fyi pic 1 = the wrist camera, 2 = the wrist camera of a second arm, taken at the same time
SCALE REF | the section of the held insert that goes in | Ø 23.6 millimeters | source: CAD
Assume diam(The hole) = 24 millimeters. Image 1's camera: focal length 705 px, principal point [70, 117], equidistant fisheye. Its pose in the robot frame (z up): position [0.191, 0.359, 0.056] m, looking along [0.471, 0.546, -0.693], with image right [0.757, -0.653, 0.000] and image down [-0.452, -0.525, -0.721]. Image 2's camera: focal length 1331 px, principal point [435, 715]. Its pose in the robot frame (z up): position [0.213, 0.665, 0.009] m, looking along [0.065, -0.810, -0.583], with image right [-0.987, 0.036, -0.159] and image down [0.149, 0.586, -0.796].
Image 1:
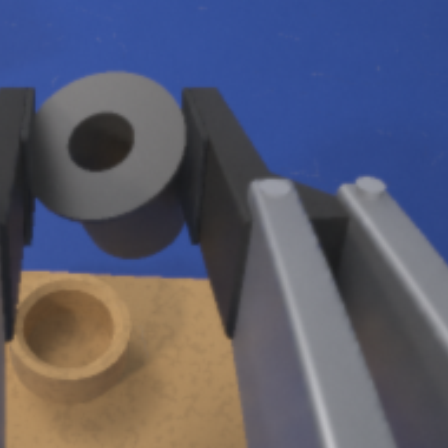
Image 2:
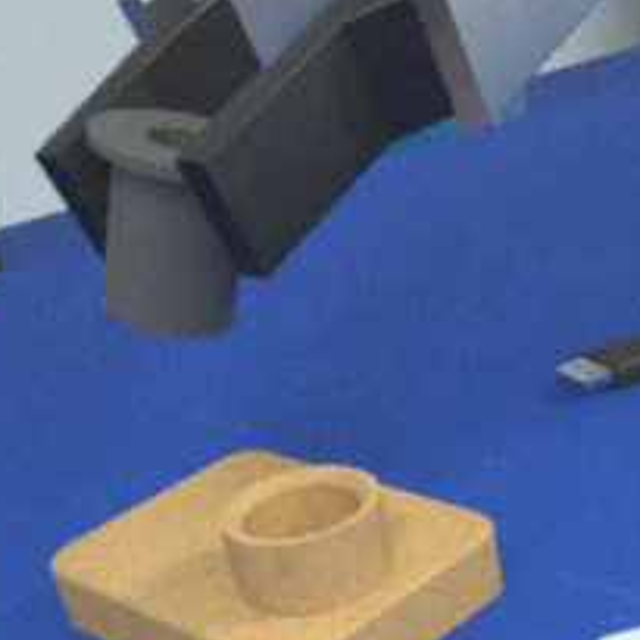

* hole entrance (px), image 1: [68, 324]
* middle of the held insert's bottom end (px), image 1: [136, 210]
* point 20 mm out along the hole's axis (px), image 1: [68, 282]
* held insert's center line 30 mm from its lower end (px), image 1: [100, 141]
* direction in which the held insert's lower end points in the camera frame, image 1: [0.29, 0.53, 0.79]
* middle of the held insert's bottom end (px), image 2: [169, 310]
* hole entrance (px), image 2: [299, 503]
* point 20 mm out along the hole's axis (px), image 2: [275, 408]
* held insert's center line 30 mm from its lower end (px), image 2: [184, 140]
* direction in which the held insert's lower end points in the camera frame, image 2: [-0.20, 0.77, 0.60]
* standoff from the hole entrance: 39.9 mm
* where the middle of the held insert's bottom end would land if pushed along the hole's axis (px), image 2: [224, 504]
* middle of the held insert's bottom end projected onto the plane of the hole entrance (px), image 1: [125, 303]

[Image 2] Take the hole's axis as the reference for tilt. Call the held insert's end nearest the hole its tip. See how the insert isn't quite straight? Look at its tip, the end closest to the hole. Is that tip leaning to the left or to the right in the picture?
Left

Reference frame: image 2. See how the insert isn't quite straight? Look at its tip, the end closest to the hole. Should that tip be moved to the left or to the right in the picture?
Right

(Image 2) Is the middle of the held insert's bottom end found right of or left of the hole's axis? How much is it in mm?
left, 14.2 mm

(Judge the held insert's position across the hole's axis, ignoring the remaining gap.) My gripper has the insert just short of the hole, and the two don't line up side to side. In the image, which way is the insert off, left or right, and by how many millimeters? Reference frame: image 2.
Left, 14.2 mm

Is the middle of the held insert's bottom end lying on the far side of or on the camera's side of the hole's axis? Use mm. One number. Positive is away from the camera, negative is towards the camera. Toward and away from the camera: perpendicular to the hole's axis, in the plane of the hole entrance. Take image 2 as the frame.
7.8

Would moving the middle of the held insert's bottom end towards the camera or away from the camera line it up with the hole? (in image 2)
towards

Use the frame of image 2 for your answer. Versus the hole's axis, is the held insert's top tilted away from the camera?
no

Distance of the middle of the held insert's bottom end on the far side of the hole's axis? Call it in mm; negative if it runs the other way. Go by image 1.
7.3

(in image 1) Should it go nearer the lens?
Yes
